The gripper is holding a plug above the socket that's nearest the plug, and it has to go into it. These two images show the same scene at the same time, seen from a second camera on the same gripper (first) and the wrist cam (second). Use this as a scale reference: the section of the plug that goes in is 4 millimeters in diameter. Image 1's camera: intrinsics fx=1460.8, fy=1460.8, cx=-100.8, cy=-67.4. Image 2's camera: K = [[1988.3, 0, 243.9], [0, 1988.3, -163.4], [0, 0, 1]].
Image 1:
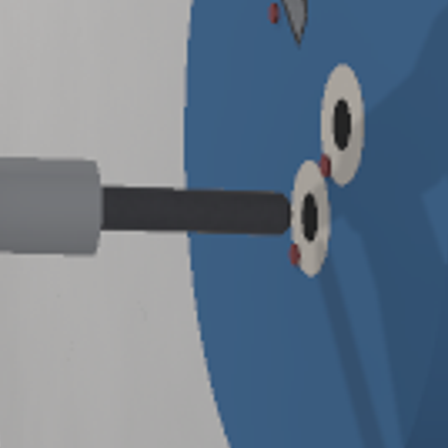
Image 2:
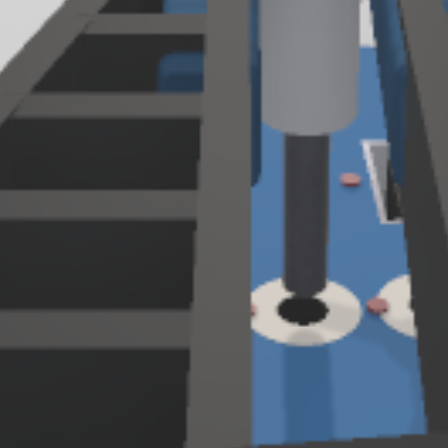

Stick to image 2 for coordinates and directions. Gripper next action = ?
It's lined up and straight, so slide it straight in.
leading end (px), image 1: (287, 213)
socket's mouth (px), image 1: (310, 217)
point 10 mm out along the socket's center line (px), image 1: (202, 213)
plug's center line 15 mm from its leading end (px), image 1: (125, 208)
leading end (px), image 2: (304, 288)
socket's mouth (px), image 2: (302, 310)
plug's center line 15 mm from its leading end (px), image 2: (306, 140)
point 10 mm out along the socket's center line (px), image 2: (304, 213)
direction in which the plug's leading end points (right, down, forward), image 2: [0.00, 0.93, 0.37]
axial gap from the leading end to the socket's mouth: 2 mm
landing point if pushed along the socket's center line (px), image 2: (304, 309)
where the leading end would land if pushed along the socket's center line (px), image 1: (310, 214)
